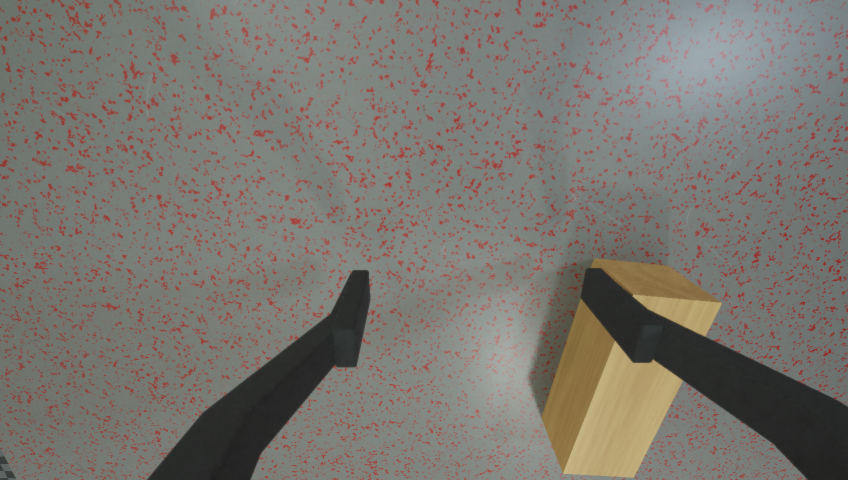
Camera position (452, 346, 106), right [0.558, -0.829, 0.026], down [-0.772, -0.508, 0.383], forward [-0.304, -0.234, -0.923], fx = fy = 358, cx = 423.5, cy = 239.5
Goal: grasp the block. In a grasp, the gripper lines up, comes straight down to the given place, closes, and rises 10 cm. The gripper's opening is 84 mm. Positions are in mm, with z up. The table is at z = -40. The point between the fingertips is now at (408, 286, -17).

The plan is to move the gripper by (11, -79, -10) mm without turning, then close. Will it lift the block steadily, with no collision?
Yes.
